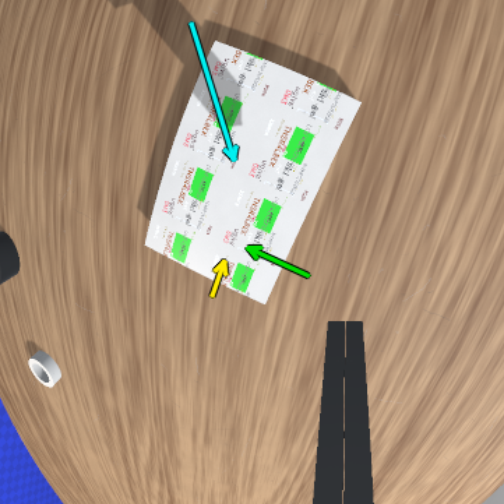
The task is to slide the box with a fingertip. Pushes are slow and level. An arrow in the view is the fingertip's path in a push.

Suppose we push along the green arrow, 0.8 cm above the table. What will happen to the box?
It slides, and turns clockwise by about 20° (seen from above).
